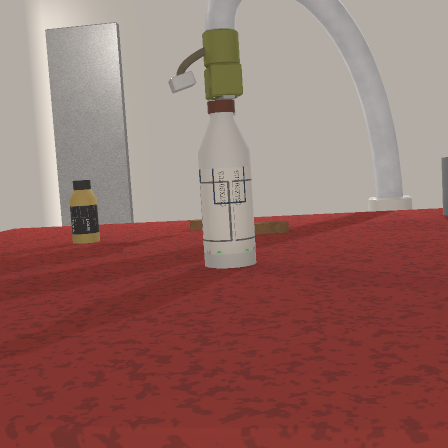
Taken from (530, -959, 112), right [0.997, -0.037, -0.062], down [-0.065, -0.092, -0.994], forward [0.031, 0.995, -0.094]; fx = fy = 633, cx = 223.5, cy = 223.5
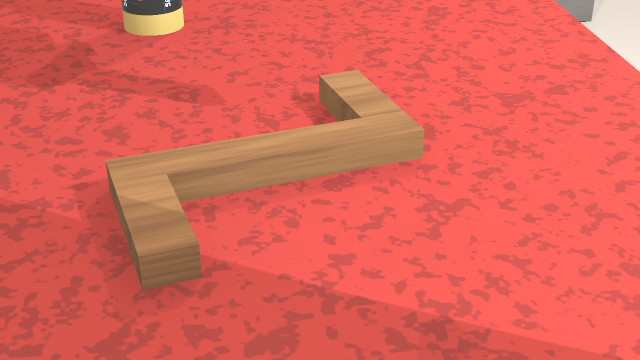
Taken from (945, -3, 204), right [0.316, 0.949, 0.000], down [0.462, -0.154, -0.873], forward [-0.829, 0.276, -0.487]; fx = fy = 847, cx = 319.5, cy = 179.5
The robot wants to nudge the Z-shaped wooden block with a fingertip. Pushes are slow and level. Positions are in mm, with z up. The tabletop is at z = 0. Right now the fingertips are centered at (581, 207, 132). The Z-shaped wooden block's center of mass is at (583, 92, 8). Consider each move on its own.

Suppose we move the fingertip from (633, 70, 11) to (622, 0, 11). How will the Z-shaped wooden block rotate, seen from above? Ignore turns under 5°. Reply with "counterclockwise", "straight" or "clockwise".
clockwise

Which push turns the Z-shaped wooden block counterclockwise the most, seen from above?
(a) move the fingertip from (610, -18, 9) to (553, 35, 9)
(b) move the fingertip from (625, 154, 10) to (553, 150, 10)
(b)

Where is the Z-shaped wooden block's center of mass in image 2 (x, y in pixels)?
(270, 158)

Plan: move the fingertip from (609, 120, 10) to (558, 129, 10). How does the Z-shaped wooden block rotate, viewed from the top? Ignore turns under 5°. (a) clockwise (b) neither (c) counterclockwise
c

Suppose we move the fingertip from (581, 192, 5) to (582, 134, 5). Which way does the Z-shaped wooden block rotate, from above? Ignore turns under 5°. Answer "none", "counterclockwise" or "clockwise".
none
